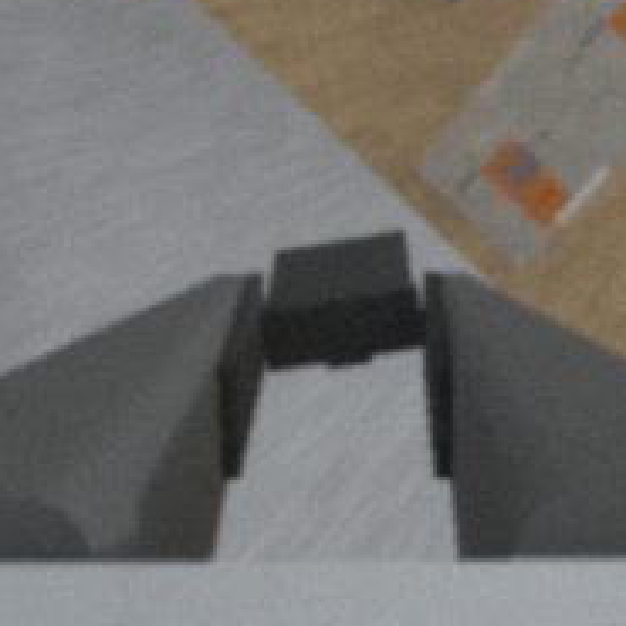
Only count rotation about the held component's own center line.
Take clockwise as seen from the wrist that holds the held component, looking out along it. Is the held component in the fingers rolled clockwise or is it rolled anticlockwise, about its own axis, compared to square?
Anticlockwise
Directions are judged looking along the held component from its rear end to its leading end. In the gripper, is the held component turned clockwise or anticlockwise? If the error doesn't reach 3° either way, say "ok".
Anticlockwise
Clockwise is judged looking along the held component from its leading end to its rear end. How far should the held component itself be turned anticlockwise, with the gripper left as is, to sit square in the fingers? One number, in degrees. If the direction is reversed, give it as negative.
9
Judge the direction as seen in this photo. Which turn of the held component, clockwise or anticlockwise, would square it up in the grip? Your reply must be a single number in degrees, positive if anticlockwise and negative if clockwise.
-9
